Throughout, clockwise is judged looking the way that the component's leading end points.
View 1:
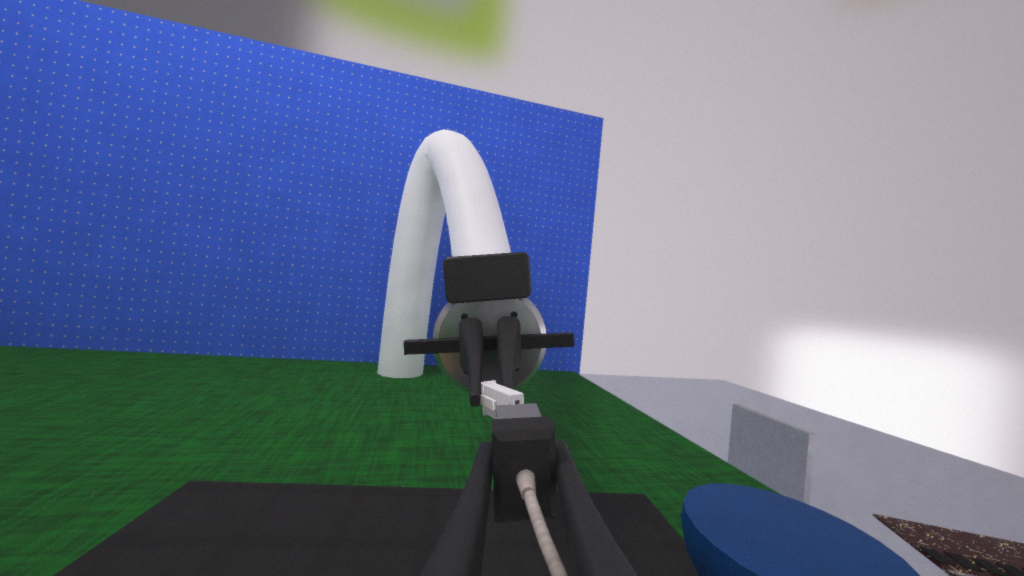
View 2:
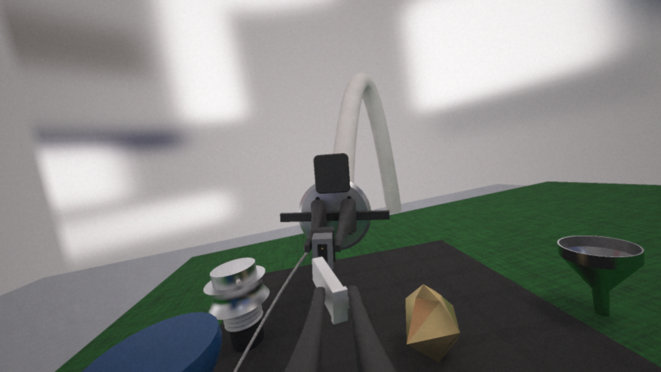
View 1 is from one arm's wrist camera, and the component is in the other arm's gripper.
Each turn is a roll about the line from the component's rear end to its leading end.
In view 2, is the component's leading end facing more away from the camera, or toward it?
Away
